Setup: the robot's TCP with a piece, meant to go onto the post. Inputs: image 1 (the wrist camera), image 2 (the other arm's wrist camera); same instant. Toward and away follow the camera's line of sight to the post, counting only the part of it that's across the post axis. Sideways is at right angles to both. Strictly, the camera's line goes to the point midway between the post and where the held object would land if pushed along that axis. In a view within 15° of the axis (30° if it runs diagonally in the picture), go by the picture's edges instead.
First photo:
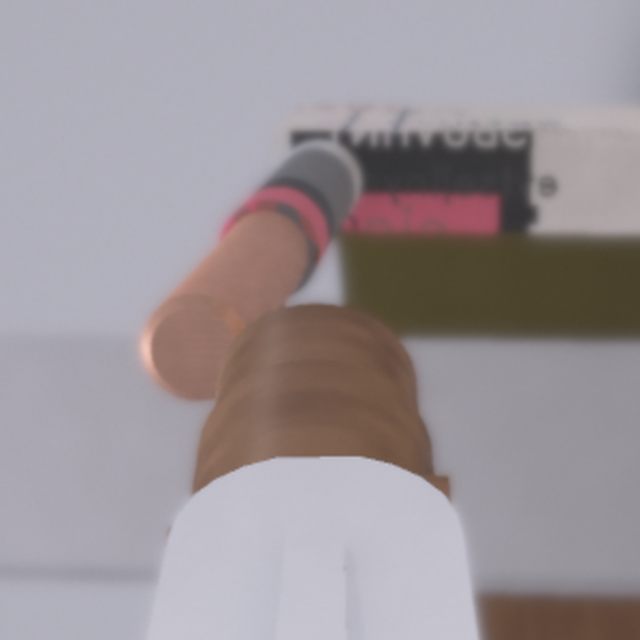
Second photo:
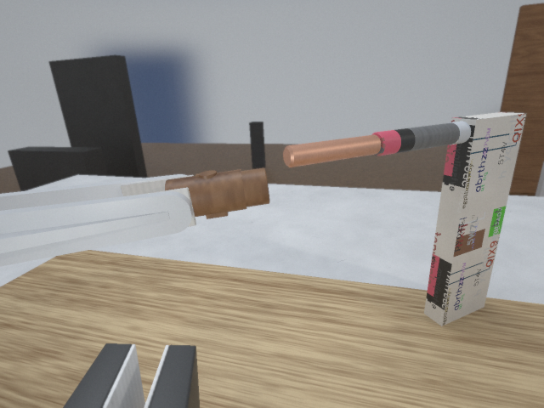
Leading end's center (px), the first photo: (318, 388)
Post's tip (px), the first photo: (193, 351)
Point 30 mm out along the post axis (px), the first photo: (114, 457)
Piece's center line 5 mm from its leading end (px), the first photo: (316, 424)
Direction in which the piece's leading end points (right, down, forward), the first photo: [-0.01, -0.59, 0.81]
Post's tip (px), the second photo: (286, 156)
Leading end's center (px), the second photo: (266, 185)
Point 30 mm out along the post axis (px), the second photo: (216, 166)
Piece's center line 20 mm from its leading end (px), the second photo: (219, 192)
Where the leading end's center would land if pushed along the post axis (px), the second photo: (287, 182)
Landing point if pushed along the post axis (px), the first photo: (329, 359)

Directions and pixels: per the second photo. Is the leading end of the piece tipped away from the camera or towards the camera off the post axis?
Towards

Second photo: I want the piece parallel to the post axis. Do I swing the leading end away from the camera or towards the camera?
Away

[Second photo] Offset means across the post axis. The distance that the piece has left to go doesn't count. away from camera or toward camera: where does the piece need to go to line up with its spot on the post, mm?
toward camera, 3.5 mm

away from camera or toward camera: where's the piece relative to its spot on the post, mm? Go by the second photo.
away from camera, 3.5 mm
